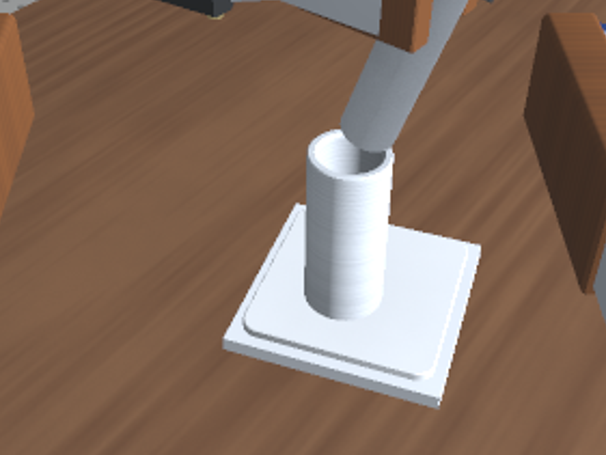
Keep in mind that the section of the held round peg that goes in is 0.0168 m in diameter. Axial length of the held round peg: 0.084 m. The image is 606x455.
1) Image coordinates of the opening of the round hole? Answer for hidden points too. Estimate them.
(350,152)
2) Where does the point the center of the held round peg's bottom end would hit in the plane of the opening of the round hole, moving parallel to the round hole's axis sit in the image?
(365,147)
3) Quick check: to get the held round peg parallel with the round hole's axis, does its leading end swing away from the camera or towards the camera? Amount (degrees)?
Towards, 11 degrees
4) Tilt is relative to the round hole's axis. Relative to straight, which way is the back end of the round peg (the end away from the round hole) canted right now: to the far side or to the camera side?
Camera side
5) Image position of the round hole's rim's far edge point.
(351,134)
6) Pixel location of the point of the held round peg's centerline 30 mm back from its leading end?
(401,61)
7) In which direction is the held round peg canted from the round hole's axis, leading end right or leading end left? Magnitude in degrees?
Left, 16 degrees
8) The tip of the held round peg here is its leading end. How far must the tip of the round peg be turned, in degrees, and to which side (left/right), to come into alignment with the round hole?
16 degrees, right
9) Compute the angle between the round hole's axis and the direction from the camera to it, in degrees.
54 degrees
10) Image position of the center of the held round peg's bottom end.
(366,133)
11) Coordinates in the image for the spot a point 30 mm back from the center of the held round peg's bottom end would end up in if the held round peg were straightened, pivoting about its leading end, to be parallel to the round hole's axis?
(371,43)
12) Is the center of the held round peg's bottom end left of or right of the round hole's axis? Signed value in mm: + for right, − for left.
4.3
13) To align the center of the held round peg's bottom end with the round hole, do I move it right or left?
Left
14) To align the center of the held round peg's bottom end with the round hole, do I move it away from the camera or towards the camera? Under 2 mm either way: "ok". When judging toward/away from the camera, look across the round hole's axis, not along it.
Towards
